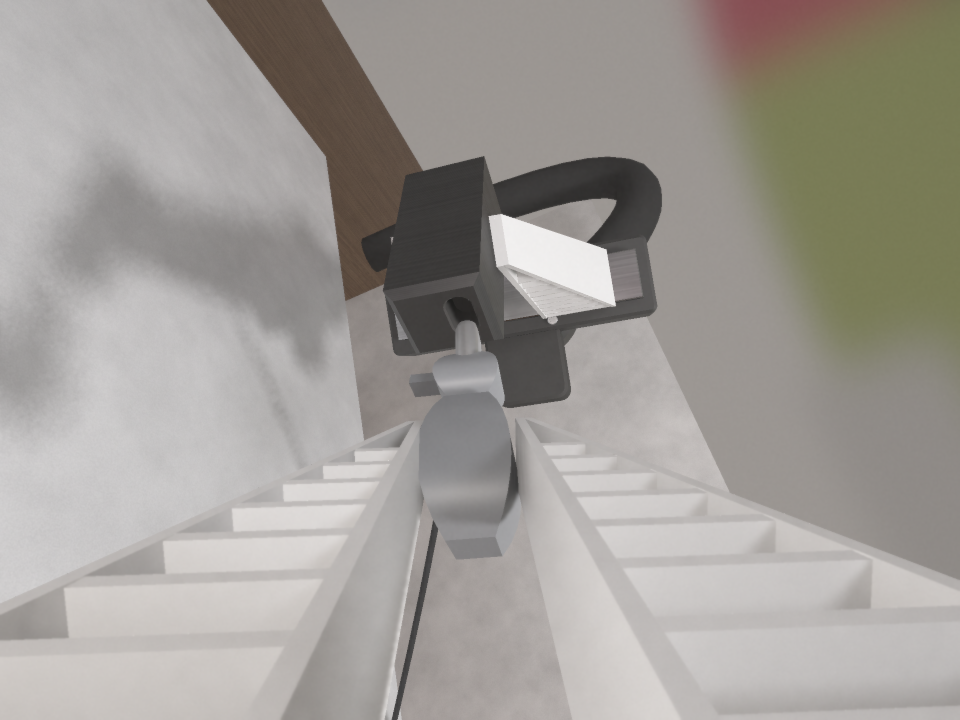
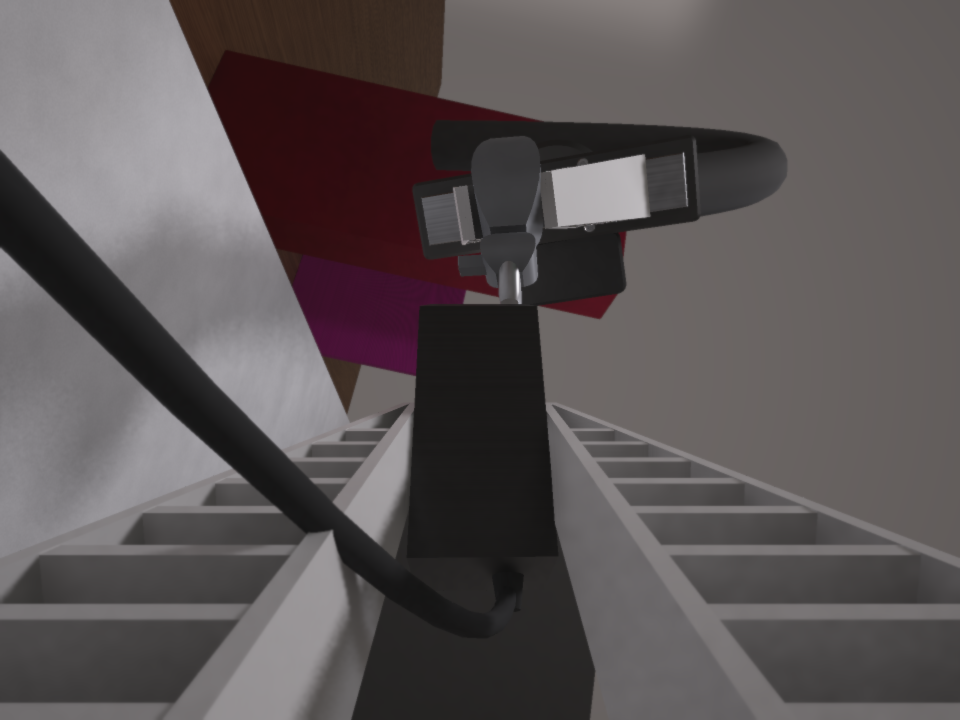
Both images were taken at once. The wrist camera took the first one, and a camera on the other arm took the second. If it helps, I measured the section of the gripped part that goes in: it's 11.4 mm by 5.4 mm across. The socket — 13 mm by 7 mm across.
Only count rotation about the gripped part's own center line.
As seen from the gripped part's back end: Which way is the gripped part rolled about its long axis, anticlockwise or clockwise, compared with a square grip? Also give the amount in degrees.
8 degrees anticlockwise
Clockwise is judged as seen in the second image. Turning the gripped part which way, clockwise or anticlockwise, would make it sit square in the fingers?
Anticlockwise
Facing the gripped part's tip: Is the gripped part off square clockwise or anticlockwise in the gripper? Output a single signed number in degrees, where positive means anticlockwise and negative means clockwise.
-8
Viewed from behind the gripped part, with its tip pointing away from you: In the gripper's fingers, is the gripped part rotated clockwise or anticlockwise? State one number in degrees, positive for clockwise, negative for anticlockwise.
-8
